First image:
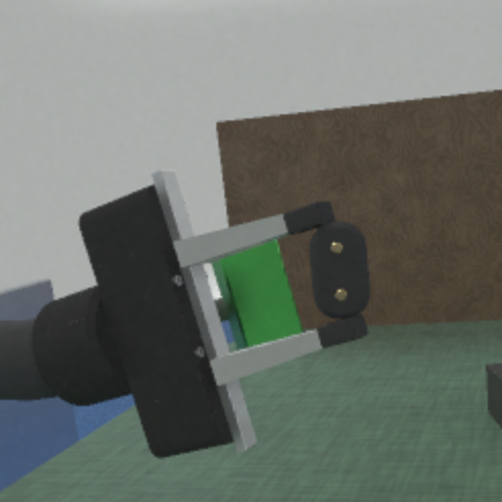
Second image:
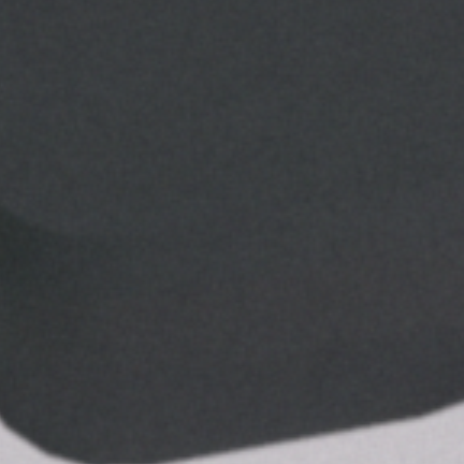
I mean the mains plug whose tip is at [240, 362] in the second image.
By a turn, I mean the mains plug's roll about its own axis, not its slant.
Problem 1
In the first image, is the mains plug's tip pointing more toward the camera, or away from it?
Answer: Toward
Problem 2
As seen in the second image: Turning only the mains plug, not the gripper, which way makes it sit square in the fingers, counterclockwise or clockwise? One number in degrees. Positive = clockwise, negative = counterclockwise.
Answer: 11.2
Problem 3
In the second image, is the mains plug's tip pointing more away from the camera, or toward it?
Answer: Away
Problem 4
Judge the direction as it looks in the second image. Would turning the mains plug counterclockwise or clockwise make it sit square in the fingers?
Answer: Clockwise
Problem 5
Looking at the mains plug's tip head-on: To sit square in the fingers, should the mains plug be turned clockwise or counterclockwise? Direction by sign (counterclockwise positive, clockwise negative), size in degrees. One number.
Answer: 11.2
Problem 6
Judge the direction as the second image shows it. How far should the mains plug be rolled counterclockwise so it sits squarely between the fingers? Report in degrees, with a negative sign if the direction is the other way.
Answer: -11.2
